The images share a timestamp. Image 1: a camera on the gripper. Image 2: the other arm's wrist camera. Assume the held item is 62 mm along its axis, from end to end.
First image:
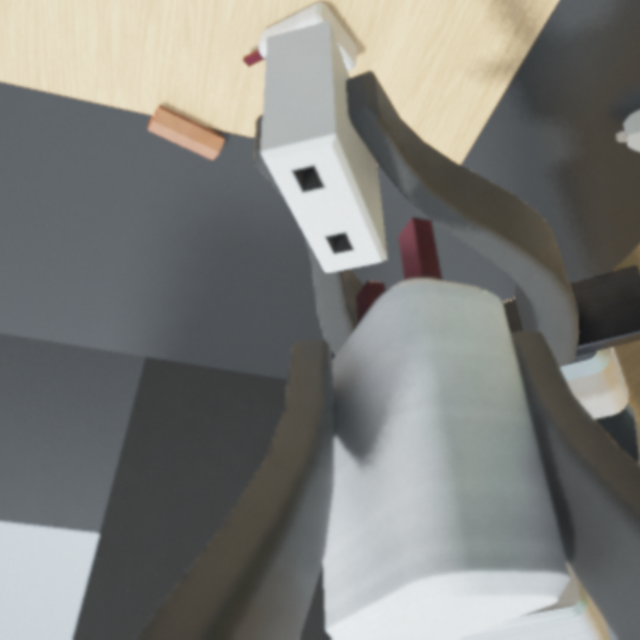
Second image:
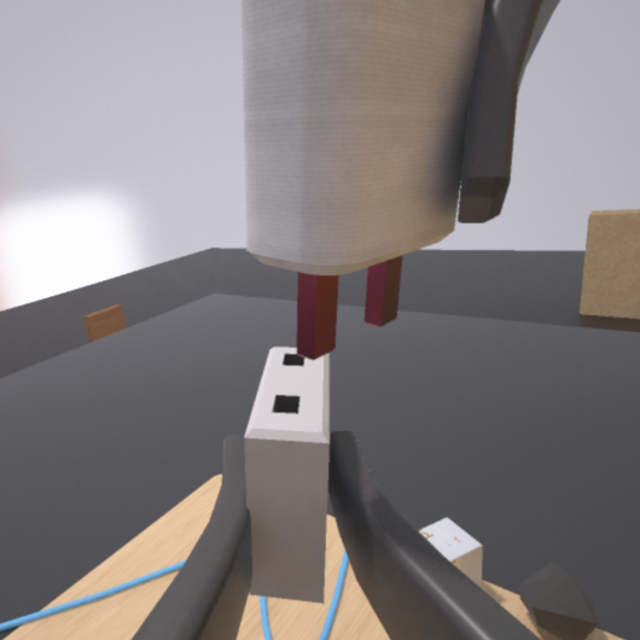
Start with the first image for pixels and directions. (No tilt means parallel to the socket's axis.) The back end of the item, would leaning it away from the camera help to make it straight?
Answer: No
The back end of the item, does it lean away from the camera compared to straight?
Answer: Yes
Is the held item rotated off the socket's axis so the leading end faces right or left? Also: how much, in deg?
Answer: 1.0° left
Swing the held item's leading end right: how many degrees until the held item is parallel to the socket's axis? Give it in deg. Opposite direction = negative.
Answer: 1.0
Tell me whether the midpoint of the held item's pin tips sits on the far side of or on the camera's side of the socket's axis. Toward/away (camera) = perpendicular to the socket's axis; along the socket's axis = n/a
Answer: Far side
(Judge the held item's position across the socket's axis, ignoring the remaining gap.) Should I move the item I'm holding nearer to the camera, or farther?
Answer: I should move it nearer.
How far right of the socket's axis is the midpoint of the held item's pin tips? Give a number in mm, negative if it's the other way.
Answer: 13
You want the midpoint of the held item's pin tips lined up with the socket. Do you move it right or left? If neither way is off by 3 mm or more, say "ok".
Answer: Left
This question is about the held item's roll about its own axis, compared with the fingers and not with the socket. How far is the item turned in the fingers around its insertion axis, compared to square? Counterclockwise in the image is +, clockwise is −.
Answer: -22.7°
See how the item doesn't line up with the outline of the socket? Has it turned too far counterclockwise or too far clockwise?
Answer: clockwise
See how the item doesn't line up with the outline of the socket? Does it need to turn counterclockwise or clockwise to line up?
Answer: counterclockwise
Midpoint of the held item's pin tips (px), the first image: [390, 258]
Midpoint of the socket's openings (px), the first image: [324, 213]
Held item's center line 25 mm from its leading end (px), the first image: [406, 377]
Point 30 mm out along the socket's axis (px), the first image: [329, 341]
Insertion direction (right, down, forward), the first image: [-0.04, -0.73, 0.68]
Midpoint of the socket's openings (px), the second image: [290, 379]
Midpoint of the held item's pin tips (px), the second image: [350, 336]
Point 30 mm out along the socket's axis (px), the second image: [291, 241]
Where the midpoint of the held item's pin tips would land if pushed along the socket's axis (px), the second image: [348, 390]
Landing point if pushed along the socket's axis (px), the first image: [385, 212]
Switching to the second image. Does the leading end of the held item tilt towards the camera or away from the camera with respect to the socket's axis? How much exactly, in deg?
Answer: 1.8° away
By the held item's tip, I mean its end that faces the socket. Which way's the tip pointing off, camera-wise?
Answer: Away from the camera.
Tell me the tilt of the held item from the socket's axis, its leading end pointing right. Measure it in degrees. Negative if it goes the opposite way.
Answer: -0.6
